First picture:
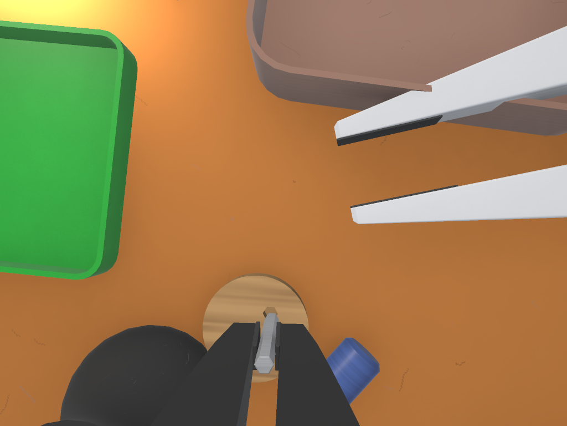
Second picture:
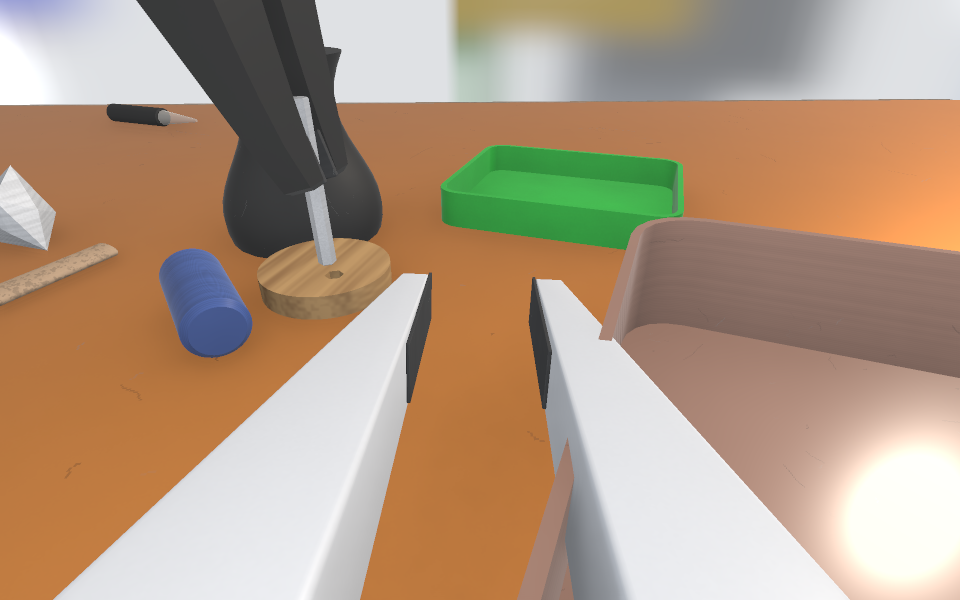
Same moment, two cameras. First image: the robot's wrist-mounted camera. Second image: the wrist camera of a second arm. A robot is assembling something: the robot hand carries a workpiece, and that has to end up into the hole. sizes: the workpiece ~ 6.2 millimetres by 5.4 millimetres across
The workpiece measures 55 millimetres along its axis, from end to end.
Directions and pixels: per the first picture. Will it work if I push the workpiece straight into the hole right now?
No. Turn the workpiece 3° clockwise, as seen from its back end. Shift the workpiece 0.9 mm to the left and 1.3 mm toward the top of the picture. Then guide it straight in.
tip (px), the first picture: (271, 319)
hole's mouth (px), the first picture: (270, 313)
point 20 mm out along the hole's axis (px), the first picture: (267, 324)
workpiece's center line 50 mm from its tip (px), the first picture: (265, 359)
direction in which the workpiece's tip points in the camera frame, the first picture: [0.02, -0.01, 1.00]
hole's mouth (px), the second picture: (334, 274)
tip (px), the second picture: (327, 262)
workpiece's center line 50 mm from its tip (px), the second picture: (300, 115)
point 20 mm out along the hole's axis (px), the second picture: (326, 222)
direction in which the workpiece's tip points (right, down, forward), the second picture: [0.02, 0.87, 0.50]
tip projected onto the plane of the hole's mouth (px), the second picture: (329, 275)
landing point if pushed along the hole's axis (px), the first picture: (272, 316)

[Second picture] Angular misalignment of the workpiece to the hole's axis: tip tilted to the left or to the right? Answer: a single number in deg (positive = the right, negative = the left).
1

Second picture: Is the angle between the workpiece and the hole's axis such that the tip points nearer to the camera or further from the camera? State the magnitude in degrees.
0°

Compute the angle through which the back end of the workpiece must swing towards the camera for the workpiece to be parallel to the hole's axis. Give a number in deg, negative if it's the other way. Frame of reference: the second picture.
0

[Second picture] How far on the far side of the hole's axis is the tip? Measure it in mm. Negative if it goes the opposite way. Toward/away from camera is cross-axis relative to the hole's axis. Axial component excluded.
-0.2
